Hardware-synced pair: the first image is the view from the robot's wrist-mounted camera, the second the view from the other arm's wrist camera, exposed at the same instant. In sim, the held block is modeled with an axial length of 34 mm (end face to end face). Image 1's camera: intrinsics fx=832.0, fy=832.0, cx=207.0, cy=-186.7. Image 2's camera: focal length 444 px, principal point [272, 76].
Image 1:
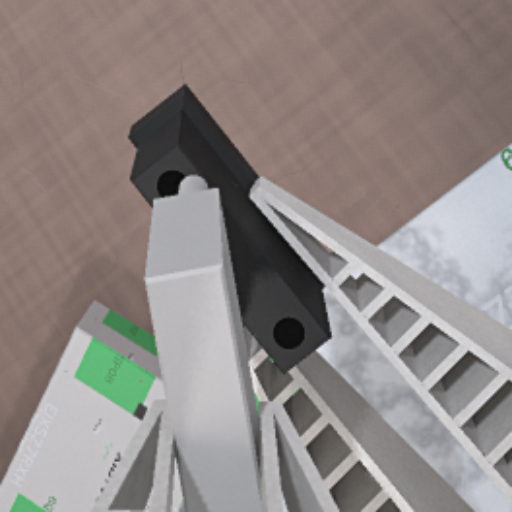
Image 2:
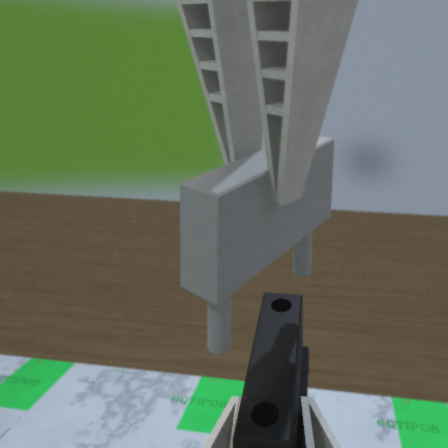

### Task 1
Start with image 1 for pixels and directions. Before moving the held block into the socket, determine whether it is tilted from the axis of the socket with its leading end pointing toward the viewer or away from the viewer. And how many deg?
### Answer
1 deg away

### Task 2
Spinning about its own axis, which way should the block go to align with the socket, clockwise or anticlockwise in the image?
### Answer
It should go anticlockwise.

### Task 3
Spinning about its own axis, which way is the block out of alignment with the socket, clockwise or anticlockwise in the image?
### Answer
It's out clockwise.

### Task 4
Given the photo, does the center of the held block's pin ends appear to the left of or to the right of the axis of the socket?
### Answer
Left

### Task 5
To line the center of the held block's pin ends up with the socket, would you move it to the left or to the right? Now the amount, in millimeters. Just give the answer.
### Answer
3.1 mm right

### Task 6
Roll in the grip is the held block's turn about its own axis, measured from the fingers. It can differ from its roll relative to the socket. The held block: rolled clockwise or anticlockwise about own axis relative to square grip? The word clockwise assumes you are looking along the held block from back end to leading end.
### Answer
Anticlockwise

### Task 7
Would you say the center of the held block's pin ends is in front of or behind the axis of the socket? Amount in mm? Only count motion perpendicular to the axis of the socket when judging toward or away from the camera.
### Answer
0.6 mm in front

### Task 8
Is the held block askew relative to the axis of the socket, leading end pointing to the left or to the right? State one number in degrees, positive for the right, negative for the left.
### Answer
-2

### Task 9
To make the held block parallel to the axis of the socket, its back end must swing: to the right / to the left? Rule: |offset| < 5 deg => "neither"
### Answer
neither

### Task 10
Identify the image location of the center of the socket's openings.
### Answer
[230, 259]

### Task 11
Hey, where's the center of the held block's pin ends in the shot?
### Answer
[210, 287]

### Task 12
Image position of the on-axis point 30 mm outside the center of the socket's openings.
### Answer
[232, 391]

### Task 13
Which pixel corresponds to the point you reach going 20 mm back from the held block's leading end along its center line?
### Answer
[213, 375]

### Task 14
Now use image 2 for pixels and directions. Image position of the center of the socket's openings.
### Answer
[274, 351]

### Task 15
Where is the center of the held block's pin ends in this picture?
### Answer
[265, 306]

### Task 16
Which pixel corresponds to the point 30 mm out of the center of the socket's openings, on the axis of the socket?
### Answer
[272, 219]

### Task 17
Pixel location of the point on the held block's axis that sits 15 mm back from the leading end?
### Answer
[267, 241]

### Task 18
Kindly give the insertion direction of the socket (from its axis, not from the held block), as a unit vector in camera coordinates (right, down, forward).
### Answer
[0.02, 0.99, 0.15]

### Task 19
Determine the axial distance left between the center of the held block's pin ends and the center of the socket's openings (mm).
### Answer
8.7

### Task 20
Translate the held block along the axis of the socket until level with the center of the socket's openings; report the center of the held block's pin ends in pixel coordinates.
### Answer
[266, 342]

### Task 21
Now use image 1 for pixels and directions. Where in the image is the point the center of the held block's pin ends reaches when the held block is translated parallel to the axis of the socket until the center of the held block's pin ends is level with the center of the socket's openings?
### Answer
[211, 255]

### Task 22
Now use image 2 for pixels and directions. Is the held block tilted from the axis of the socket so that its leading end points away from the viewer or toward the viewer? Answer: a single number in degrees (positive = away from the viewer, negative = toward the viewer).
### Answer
0
